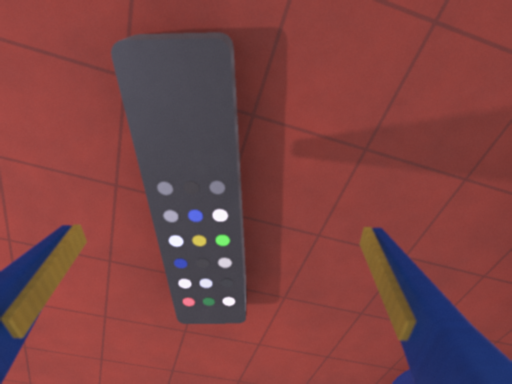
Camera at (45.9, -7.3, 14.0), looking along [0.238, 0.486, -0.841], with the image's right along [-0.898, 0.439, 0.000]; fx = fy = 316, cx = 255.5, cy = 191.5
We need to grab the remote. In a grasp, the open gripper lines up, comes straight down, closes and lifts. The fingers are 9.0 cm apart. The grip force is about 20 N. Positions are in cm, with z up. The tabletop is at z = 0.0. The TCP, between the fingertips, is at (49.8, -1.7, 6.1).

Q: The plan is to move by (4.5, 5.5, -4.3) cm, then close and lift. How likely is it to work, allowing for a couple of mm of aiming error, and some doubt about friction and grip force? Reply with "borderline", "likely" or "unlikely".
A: borderline
